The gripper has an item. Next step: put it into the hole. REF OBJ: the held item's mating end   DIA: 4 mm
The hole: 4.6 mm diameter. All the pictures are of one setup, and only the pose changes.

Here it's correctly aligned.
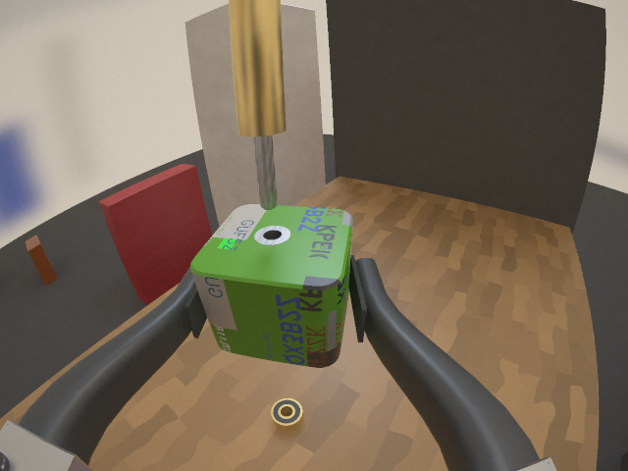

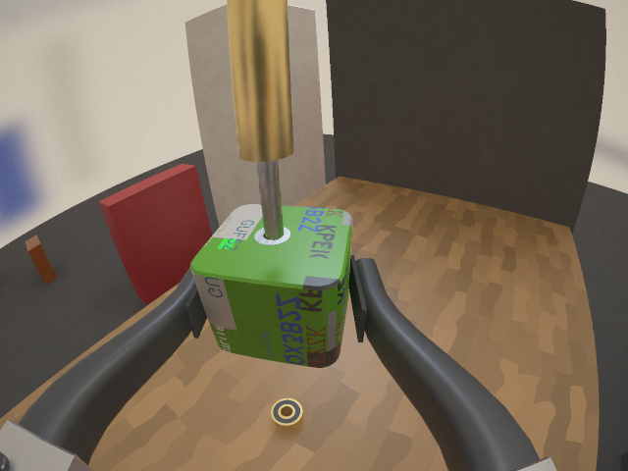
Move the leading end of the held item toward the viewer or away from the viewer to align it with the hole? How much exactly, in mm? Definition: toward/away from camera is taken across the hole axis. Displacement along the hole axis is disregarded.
9.4 mm away
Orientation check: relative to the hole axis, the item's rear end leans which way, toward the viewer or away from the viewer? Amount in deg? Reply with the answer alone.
0 degrees
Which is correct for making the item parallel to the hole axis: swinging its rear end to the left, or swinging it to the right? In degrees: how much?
0 degrees
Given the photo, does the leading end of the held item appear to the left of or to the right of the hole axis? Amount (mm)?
0.5 mm right
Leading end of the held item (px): (274, 236)
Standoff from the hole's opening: 5.2 mm

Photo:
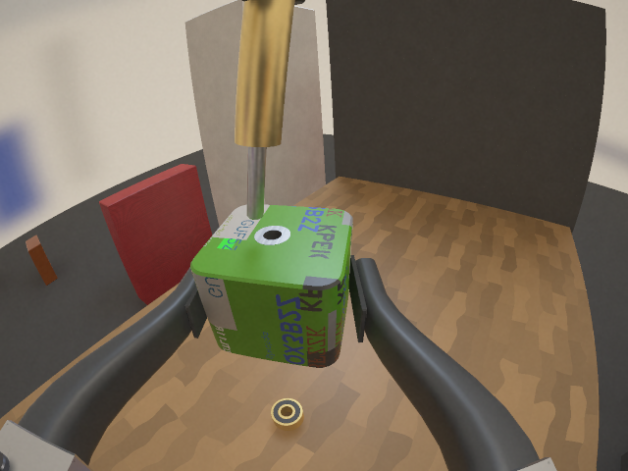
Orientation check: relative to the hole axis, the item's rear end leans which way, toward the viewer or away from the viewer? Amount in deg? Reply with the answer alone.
1 degree away
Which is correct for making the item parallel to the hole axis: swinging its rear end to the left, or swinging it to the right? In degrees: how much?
8 degrees left
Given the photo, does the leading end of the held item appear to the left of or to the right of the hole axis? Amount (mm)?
3.6 mm left
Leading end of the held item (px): (255, 217)
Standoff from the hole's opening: 5.3 mm
